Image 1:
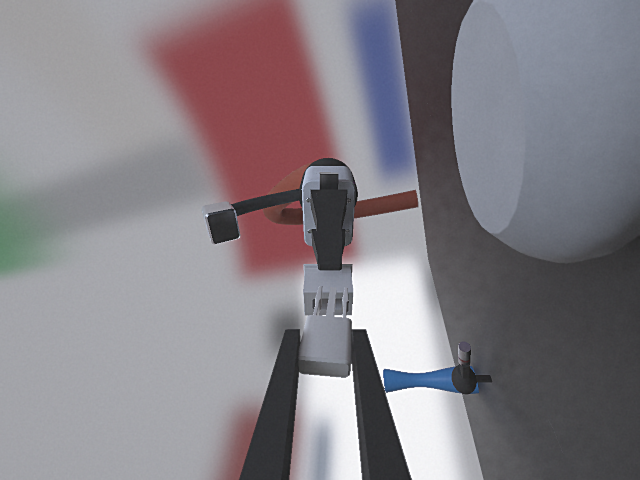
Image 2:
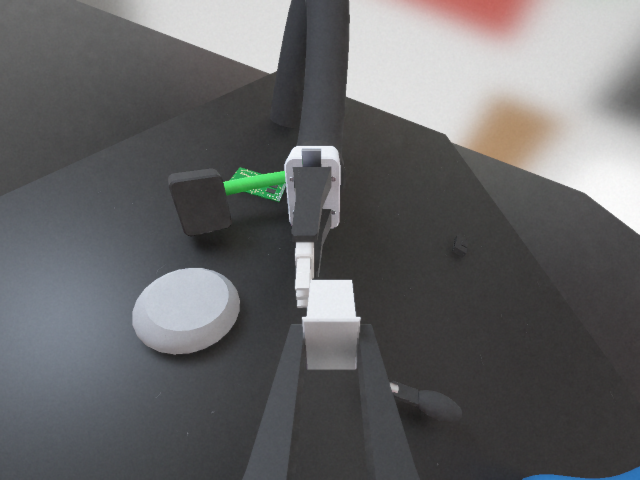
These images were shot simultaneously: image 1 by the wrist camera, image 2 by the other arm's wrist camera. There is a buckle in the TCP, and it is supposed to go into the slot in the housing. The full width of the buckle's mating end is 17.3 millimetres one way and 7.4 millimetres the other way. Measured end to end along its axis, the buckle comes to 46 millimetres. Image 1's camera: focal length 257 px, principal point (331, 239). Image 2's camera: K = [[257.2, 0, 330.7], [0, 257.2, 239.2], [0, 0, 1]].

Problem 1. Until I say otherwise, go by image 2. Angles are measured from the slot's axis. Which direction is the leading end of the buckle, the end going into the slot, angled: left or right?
right
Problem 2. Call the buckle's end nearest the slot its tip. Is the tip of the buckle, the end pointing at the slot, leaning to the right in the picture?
Yes
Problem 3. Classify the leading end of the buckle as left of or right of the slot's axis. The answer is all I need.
left
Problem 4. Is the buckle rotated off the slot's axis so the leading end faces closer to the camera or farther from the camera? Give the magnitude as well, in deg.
6° farther
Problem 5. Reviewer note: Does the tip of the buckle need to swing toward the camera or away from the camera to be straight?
The tip needs to swing 6° toward the camera.
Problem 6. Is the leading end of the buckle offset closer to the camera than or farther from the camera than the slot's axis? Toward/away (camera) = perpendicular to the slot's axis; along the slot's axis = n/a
farther
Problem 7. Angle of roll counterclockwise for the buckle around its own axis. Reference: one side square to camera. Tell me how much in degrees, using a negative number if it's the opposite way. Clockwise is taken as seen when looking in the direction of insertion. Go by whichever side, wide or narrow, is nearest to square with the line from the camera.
-5
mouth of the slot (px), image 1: (328, 304)
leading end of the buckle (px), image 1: (333, 292)
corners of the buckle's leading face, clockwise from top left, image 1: (319, 285), (347, 287), (347, 298), (319, 296)
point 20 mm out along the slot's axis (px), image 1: (328, 331)
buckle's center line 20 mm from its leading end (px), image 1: (329, 318)
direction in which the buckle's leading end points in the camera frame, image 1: [0.09, -0.46, 0.88]
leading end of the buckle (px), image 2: (303, 298)
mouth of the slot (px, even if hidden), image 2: (331, 302)
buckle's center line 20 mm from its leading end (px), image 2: (304, 271)
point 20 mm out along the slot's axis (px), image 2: (331, 276)
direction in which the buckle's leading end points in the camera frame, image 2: [0.05, 0.60, -0.80]
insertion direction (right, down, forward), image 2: [0.00, 0.51, -0.86]
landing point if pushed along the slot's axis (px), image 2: (302, 306)
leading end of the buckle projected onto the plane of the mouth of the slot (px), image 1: (333, 285)
